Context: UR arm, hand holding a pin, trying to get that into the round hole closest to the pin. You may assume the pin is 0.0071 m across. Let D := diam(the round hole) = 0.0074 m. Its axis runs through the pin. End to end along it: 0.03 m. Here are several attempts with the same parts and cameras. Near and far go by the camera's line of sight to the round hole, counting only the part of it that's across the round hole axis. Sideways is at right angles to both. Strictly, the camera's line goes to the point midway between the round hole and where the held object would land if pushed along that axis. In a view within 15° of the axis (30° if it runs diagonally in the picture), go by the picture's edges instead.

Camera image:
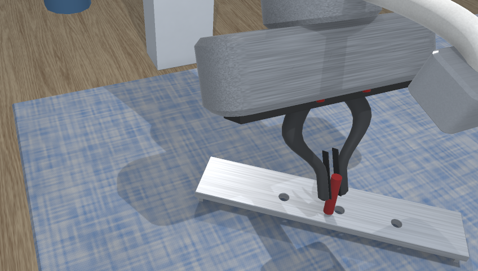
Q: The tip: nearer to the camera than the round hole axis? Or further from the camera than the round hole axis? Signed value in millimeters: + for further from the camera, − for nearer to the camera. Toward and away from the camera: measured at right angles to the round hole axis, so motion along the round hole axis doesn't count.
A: -7.2
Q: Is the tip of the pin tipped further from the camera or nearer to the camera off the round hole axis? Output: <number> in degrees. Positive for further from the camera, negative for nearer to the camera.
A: -7
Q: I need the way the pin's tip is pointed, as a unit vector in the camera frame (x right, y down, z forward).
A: [-0.07, 0.84, 0.55]

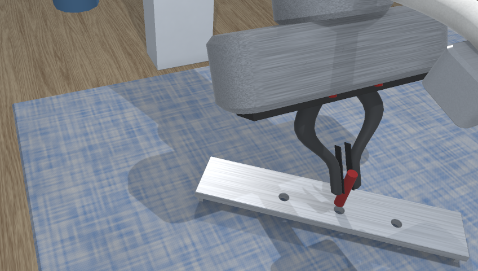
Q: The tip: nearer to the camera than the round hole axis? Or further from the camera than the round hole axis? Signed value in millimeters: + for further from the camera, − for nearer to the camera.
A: 0.9
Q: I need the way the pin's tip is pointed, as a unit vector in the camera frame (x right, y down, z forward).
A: [-0.14, 0.74, 0.66]

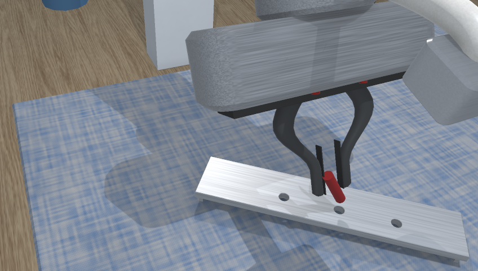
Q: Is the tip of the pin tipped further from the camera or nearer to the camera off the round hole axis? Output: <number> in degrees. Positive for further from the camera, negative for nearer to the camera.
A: 20
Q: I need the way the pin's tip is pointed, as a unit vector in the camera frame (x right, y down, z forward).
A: [0.43, 0.59, 0.69]

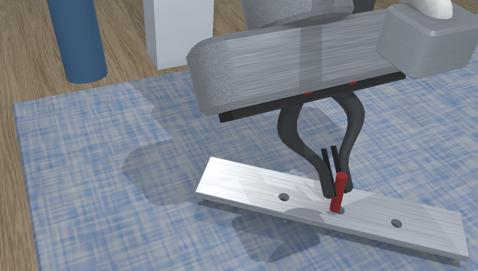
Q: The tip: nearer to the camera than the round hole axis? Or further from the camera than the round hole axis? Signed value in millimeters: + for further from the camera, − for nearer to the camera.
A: -3.6
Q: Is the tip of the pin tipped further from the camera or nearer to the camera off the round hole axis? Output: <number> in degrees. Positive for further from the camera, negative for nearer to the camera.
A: -5
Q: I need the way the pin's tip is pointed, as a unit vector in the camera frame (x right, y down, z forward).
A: [-0.03, 0.82, 0.57]

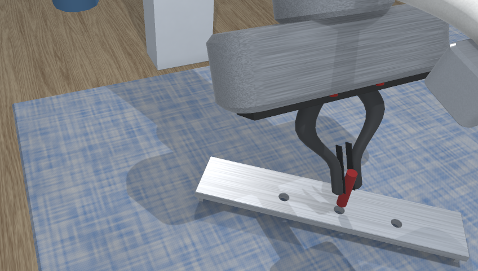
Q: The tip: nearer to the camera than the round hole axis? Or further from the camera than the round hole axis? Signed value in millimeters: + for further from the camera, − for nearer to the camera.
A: 0.0
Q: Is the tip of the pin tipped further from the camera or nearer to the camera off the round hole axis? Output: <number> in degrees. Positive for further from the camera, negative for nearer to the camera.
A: 0
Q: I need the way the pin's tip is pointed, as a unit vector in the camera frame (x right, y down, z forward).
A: [-0.07, 0.76, 0.65]

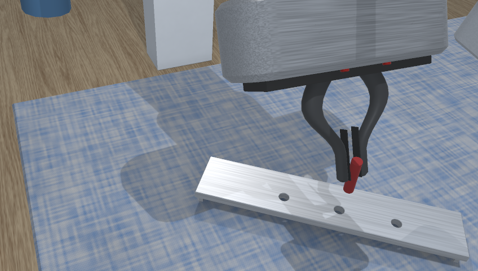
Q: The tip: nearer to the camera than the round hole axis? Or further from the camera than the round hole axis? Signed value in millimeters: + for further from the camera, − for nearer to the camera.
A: 0.7
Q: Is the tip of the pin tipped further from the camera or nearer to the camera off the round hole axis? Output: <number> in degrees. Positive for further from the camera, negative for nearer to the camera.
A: 9
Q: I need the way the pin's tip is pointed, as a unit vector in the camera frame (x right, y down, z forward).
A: [0.02, 0.66, 0.75]

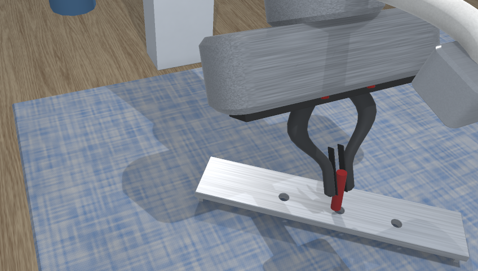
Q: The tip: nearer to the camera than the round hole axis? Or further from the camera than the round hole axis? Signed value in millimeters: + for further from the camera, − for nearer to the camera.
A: -2.9
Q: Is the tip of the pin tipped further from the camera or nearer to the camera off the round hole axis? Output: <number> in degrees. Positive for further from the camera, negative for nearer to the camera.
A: -7
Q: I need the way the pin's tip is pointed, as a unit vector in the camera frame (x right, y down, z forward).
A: [-0.01, 0.85, 0.53]
